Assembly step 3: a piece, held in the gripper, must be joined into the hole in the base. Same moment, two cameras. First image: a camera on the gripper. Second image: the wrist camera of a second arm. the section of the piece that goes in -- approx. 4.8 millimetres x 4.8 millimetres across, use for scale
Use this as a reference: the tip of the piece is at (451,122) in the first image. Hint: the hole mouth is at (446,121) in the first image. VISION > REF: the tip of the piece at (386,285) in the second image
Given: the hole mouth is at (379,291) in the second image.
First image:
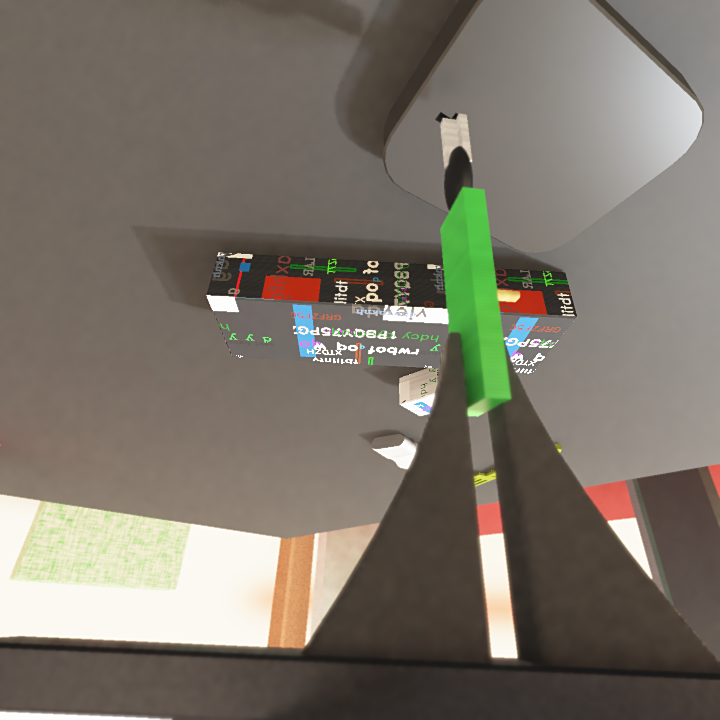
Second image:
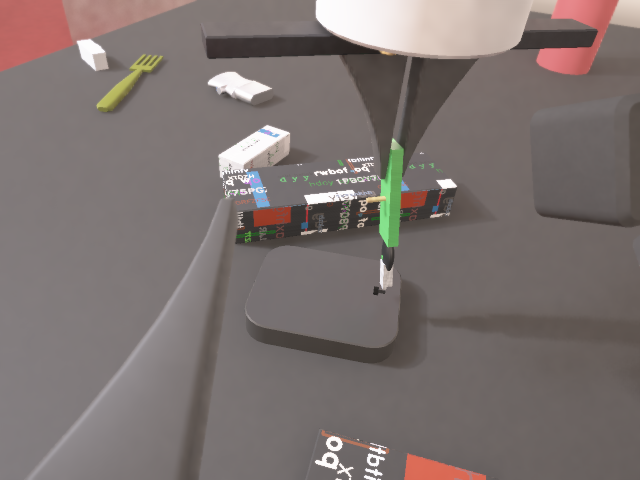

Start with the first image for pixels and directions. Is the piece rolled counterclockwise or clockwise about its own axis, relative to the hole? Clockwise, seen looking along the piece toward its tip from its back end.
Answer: Counterclockwise
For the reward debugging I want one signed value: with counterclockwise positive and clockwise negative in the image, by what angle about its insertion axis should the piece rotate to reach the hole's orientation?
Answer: -20°
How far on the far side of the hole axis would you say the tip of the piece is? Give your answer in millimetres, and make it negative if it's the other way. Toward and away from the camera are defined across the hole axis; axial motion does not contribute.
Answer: -4.2
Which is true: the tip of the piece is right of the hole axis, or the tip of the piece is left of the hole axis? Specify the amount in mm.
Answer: Right, 1.1 mm
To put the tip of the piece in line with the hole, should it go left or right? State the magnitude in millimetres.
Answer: Left, 1.1 mm
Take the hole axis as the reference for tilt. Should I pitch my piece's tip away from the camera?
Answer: Yes.
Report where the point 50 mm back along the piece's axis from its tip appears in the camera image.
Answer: (473,333)
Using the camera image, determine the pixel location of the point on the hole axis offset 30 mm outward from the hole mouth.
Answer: (456,208)
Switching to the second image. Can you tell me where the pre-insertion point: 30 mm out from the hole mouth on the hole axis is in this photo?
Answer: (390,240)
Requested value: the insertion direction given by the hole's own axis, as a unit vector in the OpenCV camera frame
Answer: [-0.07, 0.77, 0.63]
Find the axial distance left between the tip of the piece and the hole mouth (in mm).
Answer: 7.6 mm
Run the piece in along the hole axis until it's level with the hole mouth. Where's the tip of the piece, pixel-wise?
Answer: (383,298)
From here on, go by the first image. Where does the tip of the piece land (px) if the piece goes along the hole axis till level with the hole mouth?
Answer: (449,102)
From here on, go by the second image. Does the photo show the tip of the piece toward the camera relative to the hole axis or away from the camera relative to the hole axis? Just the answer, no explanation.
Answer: Toward
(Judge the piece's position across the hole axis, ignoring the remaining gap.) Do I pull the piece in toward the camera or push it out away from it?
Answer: Push it out away from the camera, 3.5 mm.
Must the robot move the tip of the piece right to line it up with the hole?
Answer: No
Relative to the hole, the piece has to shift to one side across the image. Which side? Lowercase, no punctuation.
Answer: left
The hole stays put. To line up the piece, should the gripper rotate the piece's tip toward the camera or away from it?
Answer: Rotate the tip 8° away from the camera.
